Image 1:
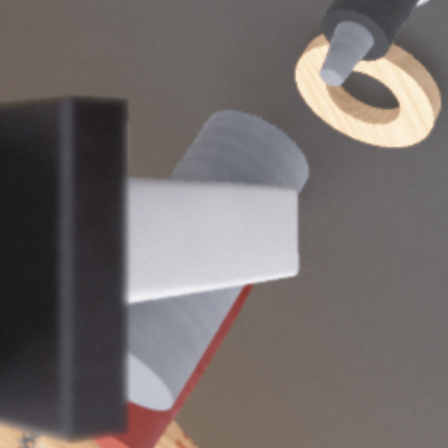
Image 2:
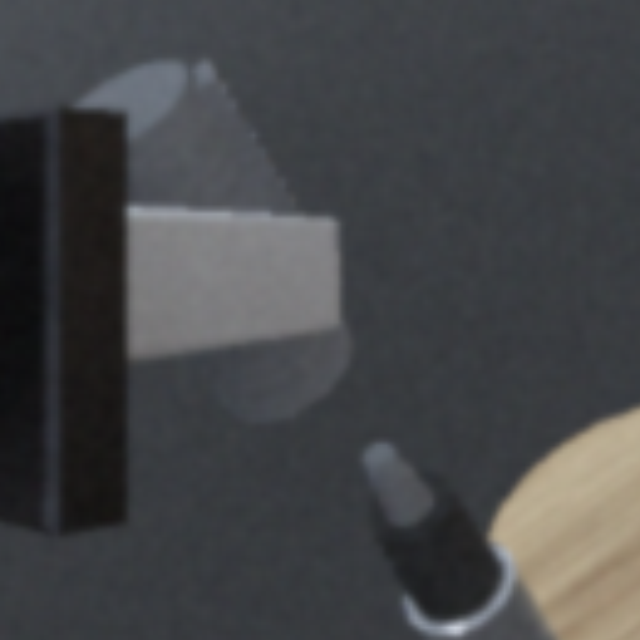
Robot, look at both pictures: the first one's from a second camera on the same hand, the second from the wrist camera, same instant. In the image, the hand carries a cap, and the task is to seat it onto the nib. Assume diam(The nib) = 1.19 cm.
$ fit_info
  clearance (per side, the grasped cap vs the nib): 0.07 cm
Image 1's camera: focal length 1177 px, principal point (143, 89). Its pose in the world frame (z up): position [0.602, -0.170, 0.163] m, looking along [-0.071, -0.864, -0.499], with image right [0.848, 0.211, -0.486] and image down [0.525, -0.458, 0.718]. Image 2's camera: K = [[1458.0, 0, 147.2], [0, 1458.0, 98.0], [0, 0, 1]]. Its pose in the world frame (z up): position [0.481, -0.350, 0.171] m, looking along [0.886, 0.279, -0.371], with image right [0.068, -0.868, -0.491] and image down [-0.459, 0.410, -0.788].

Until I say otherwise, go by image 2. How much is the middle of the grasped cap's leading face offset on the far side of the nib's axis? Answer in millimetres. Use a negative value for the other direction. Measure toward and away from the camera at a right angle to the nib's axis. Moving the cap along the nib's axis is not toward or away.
-3.0
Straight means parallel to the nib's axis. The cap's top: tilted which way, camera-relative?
Toward the camera.
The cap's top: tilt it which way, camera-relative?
Away from the camera.
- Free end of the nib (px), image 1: (330, 77)
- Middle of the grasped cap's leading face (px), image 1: (257, 148)
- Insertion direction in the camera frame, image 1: [0.49, -0.72, 0.50]
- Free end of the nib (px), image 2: (377, 454)
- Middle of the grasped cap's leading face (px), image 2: (288, 370)
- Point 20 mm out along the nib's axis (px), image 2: (298, 326)
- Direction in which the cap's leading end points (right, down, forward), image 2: [0.49, 0.77, 0.40]
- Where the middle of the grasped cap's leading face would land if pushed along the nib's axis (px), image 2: (360, 484)
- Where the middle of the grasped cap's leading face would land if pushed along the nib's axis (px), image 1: (312, 55)
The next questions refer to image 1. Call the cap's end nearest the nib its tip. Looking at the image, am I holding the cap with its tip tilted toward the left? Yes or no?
No
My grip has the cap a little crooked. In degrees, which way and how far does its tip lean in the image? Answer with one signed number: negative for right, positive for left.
-2°
